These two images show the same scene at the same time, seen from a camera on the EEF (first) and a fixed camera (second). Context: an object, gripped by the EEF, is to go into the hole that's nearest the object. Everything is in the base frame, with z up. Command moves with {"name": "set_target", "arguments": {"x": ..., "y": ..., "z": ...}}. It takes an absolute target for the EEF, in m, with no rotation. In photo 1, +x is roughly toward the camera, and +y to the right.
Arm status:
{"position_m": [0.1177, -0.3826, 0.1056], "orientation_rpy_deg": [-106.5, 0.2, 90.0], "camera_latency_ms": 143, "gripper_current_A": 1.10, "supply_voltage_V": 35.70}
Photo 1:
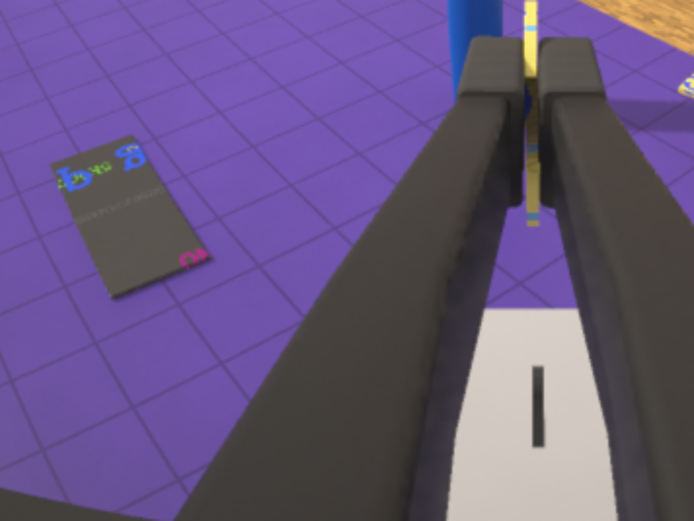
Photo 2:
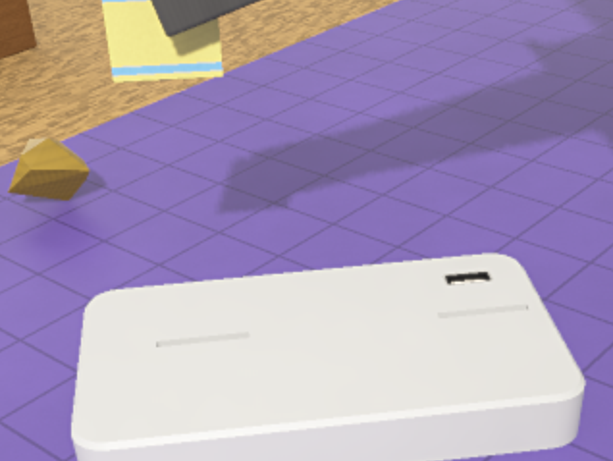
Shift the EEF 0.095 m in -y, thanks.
{"name": "set_target", "arguments": {"x": 0.1177, "y": -0.4776, "z": 0.1056}}
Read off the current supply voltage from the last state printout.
35.70 V
